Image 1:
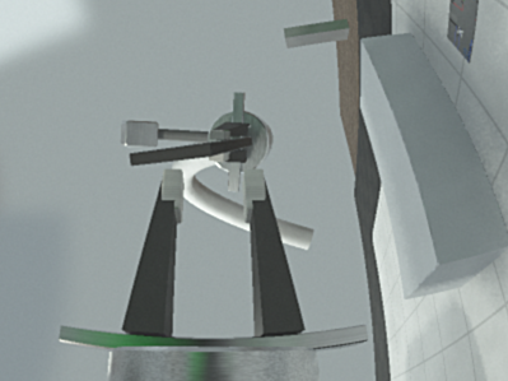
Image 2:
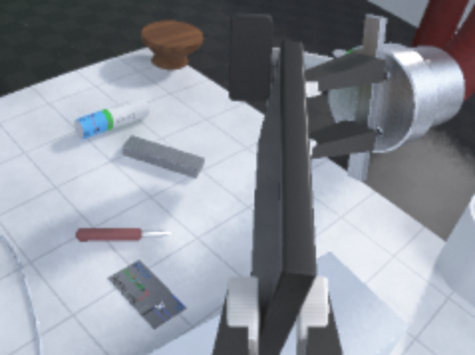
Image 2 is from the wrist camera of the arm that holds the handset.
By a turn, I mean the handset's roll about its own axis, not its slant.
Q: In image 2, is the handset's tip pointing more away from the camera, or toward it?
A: away
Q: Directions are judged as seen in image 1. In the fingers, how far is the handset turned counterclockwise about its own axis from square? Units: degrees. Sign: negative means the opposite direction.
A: +12
